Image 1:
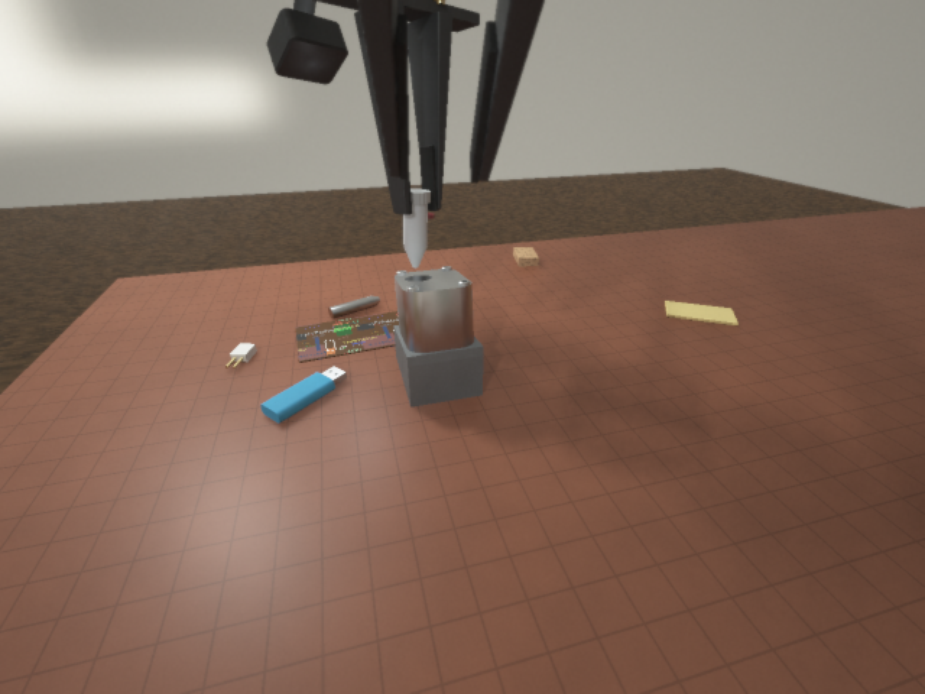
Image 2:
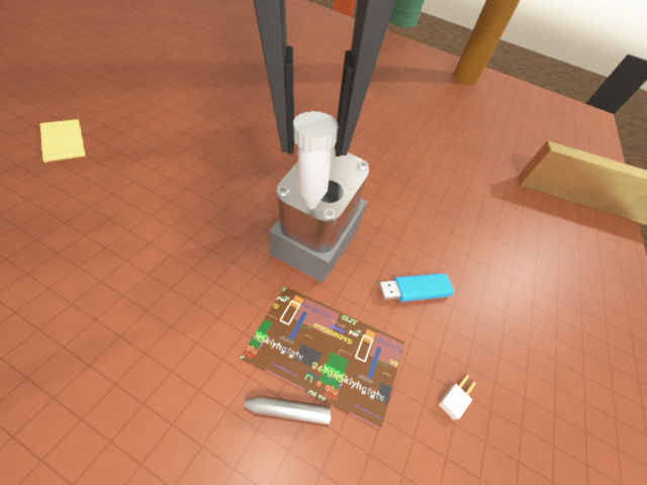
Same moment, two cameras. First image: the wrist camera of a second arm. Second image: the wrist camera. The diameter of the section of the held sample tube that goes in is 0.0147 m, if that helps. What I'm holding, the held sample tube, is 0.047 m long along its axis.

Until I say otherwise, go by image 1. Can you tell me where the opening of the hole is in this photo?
x=418, y=278

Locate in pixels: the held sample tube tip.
x=415, y=267

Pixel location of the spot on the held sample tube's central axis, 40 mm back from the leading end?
x=415, y=202

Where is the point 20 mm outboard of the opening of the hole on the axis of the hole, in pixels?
x=415, y=244

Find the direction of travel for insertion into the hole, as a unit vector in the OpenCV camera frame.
[0.05, 0.93, 0.36]

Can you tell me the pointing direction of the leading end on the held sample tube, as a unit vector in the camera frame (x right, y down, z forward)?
[-0.04, 0.90, 0.43]

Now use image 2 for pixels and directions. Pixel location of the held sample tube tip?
x=311, y=206

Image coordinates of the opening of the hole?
x=328, y=191

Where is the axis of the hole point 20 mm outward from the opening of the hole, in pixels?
x=332, y=164

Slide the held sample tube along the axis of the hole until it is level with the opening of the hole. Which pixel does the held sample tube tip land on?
x=311, y=210

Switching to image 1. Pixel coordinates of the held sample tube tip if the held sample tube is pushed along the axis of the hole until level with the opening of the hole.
x=415, y=272

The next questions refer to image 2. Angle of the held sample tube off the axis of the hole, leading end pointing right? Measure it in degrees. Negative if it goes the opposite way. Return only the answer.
1

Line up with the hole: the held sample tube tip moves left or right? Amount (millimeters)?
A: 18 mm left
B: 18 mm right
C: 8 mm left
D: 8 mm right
D

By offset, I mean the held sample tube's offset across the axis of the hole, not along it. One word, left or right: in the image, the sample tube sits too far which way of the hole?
left

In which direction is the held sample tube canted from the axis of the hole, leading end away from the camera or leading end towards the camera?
towards

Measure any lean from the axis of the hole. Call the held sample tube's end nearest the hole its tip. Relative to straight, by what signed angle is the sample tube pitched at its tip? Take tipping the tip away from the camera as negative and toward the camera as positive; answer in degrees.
+7°

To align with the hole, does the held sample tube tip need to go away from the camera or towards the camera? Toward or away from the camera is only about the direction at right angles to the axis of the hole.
away

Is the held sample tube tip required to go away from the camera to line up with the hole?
yes

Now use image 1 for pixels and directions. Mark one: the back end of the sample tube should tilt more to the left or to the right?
left

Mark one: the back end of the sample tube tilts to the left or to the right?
right
